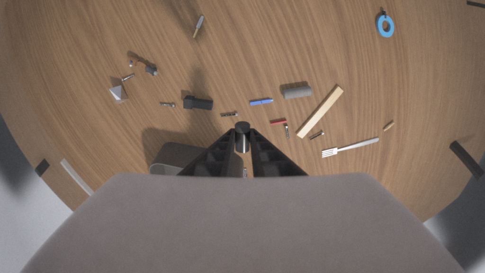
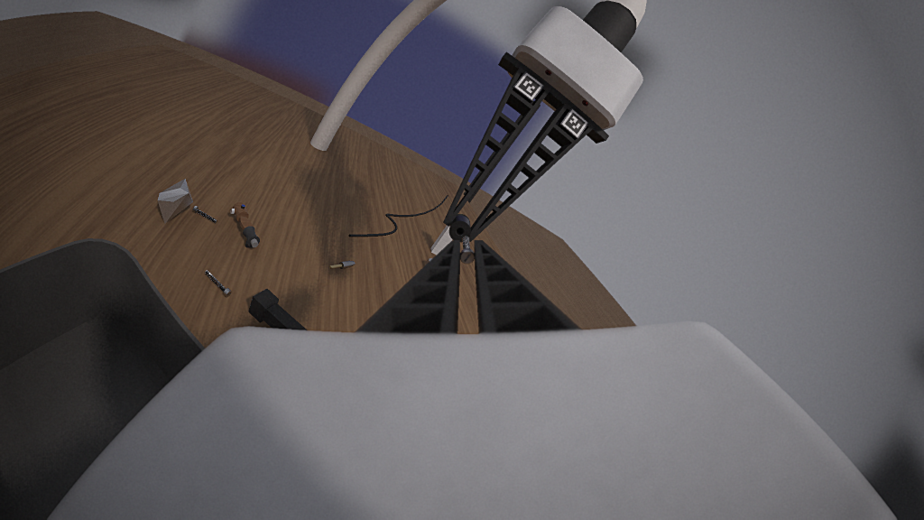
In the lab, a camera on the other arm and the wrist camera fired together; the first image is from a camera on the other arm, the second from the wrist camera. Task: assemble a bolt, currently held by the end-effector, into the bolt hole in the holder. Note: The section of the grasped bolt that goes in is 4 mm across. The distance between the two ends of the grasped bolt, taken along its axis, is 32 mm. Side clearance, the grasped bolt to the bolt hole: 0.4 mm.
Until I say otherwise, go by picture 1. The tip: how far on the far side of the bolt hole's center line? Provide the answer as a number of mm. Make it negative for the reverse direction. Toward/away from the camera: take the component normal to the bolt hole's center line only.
-2.6
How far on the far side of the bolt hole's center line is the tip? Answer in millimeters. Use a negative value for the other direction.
-2.6
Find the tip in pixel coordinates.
(245, 168)
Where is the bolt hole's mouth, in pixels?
(242, 149)
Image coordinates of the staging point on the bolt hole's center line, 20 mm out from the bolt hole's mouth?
(242, 164)
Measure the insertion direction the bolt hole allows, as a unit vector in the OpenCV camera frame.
[0.00, -0.89, -0.46]
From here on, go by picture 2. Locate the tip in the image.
(465, 238)
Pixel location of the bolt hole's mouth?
(459, 231)
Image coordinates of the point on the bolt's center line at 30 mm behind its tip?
(467, 255)
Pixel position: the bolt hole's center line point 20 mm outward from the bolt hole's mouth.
(459, 238)
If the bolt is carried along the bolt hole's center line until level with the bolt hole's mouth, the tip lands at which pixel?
(465, 230)
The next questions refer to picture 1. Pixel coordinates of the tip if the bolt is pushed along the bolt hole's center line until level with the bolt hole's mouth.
(245, 150)
